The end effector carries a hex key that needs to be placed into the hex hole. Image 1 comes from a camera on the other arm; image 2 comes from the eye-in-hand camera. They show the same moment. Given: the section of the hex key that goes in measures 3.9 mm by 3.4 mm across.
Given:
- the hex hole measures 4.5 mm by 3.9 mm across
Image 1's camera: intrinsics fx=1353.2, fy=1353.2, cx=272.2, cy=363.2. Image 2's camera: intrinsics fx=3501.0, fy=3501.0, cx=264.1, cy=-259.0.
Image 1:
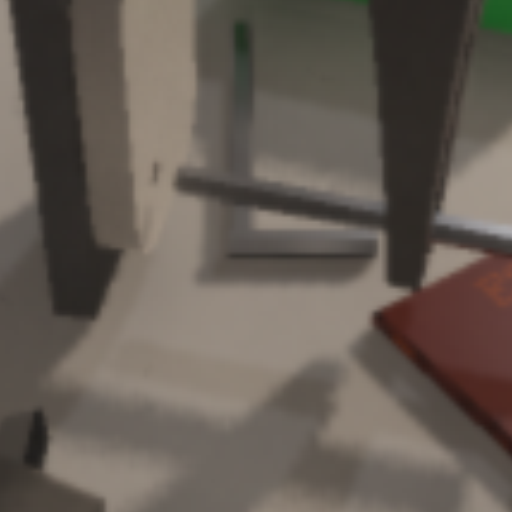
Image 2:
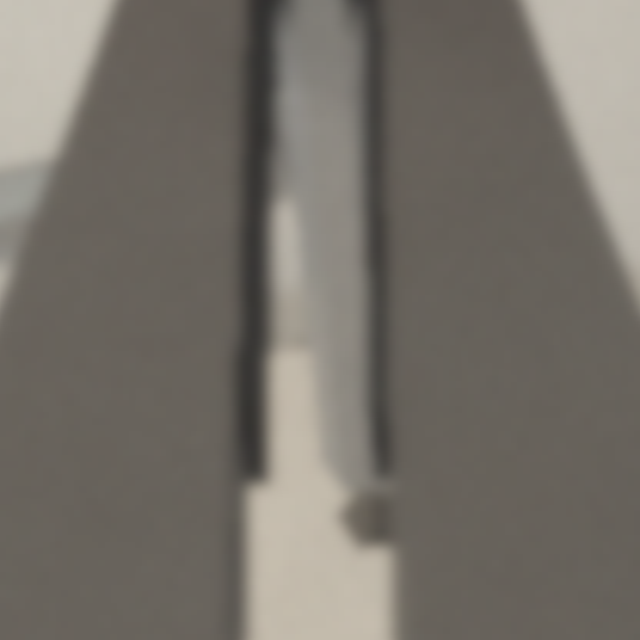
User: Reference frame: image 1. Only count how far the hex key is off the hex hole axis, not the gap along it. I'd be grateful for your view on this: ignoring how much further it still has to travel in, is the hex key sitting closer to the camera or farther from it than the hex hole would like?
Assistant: farther

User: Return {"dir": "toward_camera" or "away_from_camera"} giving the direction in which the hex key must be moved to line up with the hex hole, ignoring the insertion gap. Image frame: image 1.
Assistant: {"dir": "toward_camera"}

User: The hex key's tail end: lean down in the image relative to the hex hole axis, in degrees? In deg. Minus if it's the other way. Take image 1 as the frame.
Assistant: 3

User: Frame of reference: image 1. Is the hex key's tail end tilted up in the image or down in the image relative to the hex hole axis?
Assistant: Down

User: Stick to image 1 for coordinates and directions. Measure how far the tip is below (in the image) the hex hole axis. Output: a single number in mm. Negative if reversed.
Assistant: 0.3

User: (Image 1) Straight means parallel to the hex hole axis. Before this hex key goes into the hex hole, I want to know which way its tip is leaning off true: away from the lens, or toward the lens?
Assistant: Away from the lens

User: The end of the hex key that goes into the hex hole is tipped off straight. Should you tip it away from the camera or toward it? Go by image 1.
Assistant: toward

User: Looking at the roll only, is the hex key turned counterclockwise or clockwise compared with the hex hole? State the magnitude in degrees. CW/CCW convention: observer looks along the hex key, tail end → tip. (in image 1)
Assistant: Counterclockwise, 3 degrees
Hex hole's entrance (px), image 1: (155, 173)
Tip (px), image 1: (177, 178)
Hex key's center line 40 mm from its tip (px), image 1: (482, 237)
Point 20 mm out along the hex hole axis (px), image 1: (308, 192)
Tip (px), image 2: (364, 464)
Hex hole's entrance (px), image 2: (383, 513)
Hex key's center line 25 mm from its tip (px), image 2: (329, 83)
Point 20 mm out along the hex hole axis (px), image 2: (313, 223)
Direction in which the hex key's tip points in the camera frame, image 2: [0.08, 0.77, 0.63]
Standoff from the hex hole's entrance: 2.7 mm
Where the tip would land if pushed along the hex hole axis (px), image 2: (373, 500)
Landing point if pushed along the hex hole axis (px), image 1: (157, 175)
